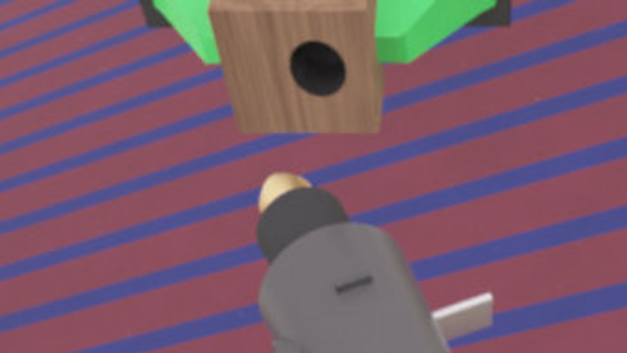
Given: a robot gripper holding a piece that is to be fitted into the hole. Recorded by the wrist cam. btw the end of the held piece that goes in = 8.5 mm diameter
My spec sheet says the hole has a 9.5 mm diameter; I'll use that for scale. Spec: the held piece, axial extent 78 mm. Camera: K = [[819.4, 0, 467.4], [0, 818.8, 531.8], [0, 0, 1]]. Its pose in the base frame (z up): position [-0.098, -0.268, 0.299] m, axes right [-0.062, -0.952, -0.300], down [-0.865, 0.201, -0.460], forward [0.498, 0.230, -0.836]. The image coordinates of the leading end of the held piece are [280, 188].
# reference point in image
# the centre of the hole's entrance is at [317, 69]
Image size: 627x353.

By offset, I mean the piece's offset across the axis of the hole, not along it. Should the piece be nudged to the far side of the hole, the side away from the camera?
No
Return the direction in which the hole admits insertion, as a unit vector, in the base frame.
[1.00, -0.07, -0.03]
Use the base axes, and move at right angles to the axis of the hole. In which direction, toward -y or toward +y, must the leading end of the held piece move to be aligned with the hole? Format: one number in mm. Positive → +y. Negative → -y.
-3.5
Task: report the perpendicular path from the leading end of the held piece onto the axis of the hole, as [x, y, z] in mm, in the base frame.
[-0.2, -3.5, 0.8]
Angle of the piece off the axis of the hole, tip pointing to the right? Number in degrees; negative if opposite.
-24
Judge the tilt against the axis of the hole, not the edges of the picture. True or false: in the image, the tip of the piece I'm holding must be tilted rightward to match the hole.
True
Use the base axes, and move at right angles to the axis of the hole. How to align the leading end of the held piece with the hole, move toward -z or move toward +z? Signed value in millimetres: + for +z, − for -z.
0.8
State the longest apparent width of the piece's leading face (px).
36 px
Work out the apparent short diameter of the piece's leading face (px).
31 px
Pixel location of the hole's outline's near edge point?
[323, 42]
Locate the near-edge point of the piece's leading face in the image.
[282, 172]
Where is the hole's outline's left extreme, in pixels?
[289, 60]
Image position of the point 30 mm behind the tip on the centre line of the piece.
[351, 320]
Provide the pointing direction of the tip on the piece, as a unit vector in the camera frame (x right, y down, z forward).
[-0.43, -0.79, 0.45]
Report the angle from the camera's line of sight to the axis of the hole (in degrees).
32°
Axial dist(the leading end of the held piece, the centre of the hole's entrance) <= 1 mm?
No
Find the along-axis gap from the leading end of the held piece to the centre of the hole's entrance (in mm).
28.4 mm
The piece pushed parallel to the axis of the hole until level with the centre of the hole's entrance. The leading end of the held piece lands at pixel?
[301, 79]
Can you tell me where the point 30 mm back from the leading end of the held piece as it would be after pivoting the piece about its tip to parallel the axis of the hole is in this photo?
[252, 334]
